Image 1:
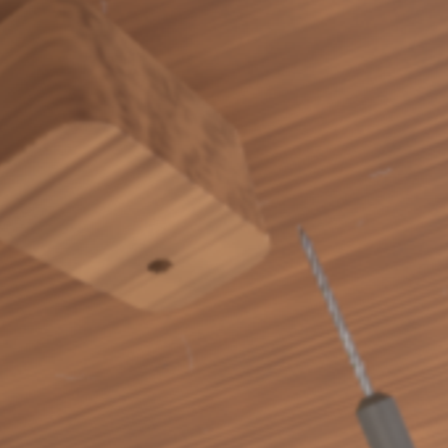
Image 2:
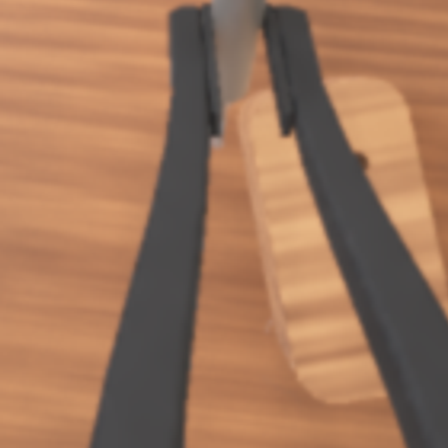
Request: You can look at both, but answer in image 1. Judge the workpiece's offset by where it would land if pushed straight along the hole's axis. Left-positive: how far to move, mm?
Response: 29 mm
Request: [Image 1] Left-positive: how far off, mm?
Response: -29 mm
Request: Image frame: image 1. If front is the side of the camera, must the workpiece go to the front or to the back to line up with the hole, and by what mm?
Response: To the back, 5 mm.
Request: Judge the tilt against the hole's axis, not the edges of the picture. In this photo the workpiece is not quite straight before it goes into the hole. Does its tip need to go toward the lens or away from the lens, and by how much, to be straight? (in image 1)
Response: Away from the lens, 20°
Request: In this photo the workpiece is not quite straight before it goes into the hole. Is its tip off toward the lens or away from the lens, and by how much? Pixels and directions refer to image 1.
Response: Toward the lens, 20°
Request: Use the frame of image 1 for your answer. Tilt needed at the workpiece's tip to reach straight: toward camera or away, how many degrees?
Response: Away, 20°
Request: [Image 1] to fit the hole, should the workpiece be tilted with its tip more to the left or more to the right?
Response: right
